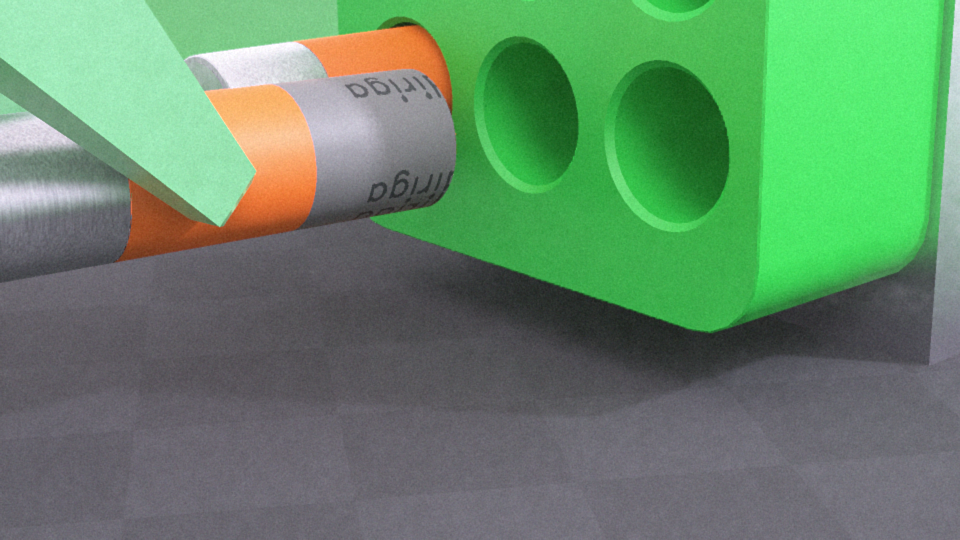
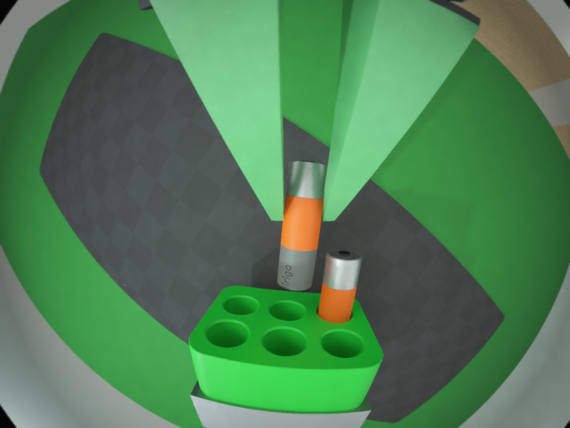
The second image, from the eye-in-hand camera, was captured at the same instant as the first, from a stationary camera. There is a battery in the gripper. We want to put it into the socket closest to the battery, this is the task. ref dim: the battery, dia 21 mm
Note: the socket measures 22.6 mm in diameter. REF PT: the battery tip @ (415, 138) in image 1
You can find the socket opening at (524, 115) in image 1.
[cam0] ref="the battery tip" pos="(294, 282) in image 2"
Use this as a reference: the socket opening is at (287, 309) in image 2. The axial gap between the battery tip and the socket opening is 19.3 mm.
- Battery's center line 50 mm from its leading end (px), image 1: (109, 183)
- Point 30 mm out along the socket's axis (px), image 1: (368, 145)
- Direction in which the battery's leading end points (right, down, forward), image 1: [0.79, -0.17, 0.60]
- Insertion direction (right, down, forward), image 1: [0.77, -0.20, 0.61]
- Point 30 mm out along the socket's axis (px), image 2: (291, 266)
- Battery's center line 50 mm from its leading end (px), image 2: (304, 200)
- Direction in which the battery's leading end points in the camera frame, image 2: [-0.10, 0.98, 0.16]
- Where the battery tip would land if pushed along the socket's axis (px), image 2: (291, 309)
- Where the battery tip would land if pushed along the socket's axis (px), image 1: (512, 119)
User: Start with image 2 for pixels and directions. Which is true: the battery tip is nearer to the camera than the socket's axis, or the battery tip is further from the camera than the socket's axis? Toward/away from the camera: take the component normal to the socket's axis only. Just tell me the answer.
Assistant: Further
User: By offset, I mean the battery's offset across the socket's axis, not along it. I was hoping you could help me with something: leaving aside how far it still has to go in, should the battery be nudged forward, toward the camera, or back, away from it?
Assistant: forward
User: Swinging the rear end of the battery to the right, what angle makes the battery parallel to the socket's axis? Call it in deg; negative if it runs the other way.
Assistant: -2
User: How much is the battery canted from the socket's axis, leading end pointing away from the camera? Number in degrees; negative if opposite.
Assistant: +2
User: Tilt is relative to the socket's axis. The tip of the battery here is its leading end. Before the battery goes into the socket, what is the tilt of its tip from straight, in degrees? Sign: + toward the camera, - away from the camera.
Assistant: -2°
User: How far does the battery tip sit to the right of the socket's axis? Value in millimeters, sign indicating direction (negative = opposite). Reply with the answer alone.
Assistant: +2.8
